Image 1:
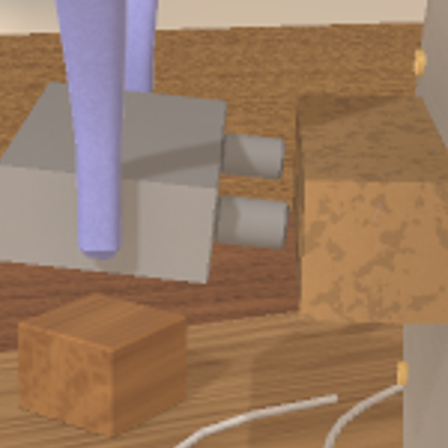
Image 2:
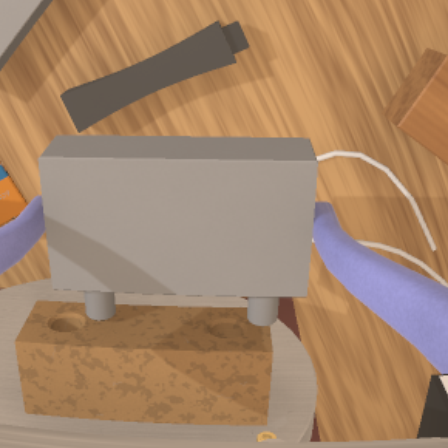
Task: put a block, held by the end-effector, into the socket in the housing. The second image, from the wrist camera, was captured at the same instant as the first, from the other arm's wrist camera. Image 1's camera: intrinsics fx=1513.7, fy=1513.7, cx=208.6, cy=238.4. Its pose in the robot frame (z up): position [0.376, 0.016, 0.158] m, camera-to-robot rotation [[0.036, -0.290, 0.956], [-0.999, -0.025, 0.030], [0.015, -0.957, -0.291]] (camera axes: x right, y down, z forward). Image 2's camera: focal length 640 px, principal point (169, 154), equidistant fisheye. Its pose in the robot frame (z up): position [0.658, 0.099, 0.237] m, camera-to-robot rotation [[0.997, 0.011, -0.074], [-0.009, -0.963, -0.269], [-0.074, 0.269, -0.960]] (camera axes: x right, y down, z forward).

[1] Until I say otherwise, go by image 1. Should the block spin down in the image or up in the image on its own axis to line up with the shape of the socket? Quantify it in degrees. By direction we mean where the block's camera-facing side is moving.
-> 1 degree up
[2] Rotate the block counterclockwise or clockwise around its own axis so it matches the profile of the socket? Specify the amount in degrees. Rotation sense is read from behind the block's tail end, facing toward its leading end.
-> 1 degree counterclockwise
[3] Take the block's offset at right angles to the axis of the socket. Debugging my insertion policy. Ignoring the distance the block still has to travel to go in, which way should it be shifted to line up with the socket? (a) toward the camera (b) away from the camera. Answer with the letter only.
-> a
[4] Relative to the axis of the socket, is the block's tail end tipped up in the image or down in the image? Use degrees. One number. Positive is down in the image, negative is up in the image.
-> -5
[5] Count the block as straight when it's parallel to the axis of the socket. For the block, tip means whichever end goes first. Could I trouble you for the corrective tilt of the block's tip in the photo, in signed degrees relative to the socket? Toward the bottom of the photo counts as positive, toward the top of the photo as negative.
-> -5°
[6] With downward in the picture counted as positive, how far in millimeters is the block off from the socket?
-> -1 mm
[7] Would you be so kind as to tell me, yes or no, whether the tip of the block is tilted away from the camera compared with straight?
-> Yes
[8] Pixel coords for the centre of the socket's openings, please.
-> (298, 195)
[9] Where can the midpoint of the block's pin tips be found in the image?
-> (284, 190)
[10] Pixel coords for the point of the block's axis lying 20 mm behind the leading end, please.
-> (178, 178)
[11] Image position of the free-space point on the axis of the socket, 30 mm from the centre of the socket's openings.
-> (131, 191)
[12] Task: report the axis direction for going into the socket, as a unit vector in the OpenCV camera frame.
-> [1.00, 0.02, -0.03]
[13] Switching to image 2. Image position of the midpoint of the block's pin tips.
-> (180, 316)
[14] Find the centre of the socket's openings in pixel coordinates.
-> (145, 326)
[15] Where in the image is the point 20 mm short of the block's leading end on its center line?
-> (180, 253)
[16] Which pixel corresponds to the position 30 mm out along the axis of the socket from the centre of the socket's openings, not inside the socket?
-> (143, 224)
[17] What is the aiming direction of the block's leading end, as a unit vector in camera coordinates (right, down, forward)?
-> [0.02, 0.94, 0.35]
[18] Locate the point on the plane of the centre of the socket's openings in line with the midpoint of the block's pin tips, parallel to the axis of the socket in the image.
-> (180, 323)
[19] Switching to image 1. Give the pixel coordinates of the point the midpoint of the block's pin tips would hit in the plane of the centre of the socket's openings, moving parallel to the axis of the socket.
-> (296, 190)
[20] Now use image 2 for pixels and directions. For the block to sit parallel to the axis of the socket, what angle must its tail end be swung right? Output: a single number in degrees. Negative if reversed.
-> 1
